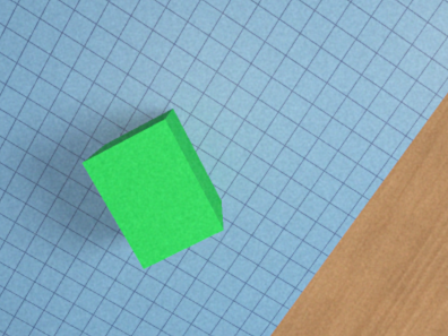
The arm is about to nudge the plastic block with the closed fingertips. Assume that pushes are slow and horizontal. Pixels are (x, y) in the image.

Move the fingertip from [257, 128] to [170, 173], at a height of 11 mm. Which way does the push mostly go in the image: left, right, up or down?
left

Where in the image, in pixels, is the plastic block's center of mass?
[159, 183]

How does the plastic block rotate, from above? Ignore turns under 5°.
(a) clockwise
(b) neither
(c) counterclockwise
b
